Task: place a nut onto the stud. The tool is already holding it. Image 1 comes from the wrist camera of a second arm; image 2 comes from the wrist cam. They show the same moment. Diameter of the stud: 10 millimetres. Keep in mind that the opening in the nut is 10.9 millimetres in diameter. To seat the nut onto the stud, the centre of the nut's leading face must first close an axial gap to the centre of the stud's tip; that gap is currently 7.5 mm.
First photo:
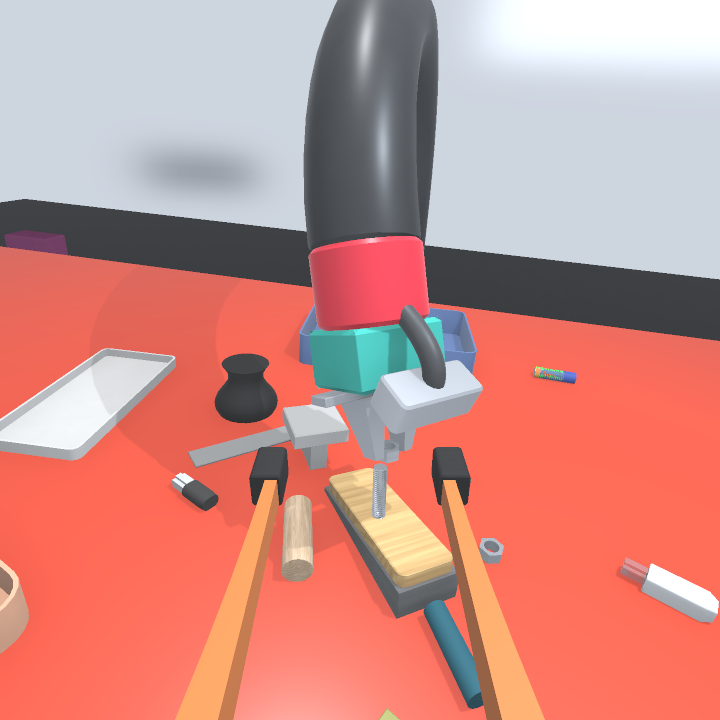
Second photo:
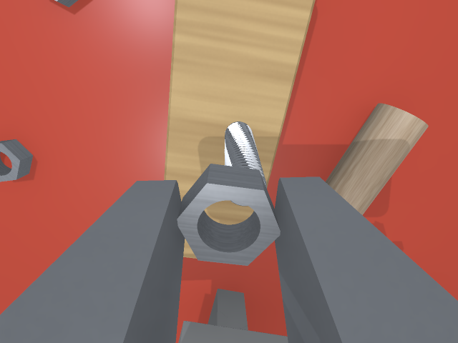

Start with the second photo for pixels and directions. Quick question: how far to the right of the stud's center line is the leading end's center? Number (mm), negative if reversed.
-3.8
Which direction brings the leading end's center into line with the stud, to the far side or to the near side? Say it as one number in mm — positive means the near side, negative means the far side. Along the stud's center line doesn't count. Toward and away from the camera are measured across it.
-1.7
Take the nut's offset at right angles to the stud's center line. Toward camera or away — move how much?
1.7 mm away from the camera.
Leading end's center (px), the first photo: [386, 456]
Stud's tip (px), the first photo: [380, 466]
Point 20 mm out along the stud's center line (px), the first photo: [381, 441]
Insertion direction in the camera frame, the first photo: [-0.02, 0.95, 0.31]
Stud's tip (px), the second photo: [246, 189]
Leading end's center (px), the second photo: [229, 202]
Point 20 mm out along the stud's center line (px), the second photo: [254, 251]
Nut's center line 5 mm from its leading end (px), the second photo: [228, 216]
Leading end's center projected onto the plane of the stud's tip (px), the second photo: [228, 184]
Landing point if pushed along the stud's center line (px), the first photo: [386, 466]
